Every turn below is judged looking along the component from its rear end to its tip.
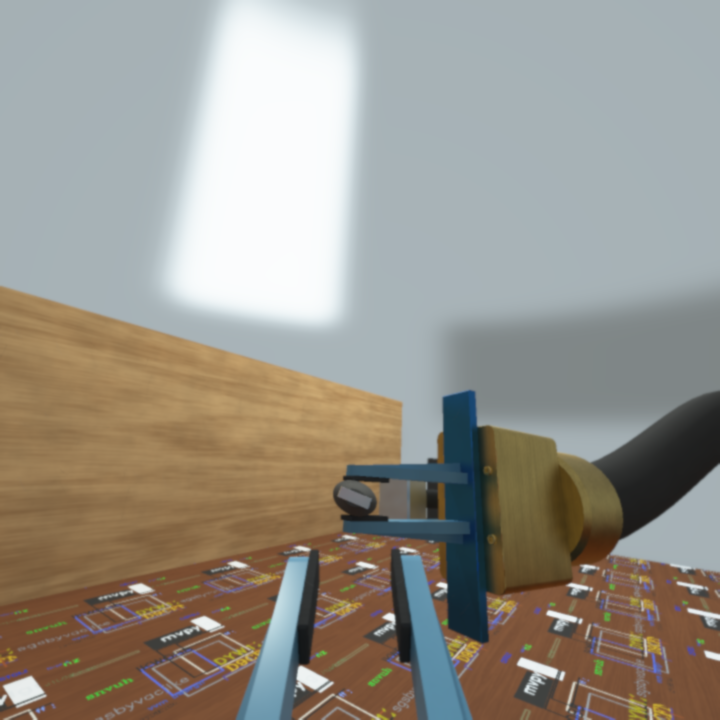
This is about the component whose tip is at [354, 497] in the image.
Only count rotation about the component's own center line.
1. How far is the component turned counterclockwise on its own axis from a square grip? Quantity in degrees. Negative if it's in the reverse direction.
19
